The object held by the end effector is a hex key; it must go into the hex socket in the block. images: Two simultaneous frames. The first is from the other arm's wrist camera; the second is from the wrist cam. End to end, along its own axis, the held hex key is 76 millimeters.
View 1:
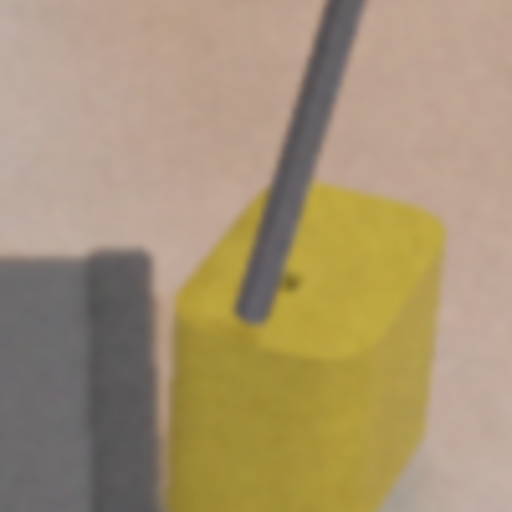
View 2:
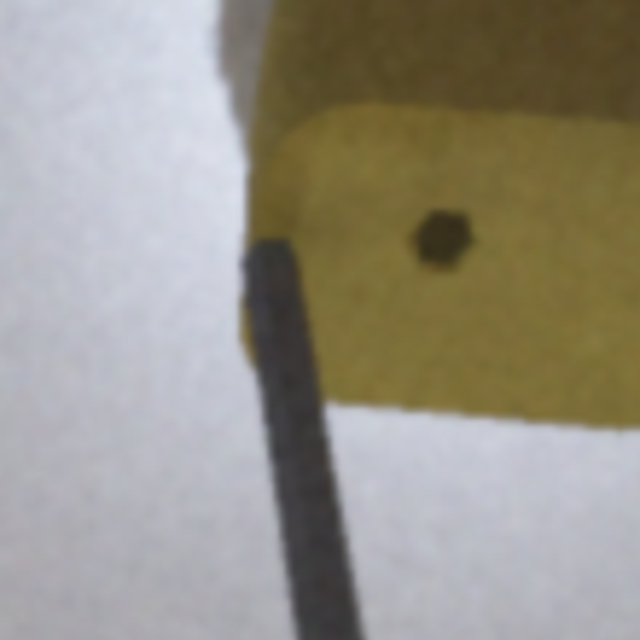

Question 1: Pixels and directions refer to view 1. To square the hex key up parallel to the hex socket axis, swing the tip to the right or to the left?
Right
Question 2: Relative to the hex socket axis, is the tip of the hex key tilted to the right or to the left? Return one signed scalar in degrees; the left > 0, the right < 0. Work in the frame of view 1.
12
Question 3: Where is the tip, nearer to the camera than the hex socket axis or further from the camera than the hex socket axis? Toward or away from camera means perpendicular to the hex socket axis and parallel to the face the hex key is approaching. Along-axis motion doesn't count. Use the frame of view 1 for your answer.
Nearer
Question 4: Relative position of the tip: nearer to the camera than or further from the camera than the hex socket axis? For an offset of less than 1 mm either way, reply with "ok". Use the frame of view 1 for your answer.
Nearer
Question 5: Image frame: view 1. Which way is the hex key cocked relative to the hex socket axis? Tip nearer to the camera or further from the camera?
Nearer
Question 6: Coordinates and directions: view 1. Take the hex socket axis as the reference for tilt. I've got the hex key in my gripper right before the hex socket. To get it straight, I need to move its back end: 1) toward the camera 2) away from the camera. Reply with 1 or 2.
1
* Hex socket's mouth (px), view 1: (279, 280)
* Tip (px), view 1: (250, 317)
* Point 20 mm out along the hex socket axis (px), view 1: (290, 111)
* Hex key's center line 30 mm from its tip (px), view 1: (331, 49)
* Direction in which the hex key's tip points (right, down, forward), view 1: [-0.22, 0.86, 0.45]
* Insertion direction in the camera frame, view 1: [0.00, 0.86, 0.51]
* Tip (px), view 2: (268, 257)
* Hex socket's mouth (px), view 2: (443, 240)
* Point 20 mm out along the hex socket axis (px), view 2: (458, 404)
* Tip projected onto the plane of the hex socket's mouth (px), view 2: (269, 241)
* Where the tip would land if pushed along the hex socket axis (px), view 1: (249, 336)
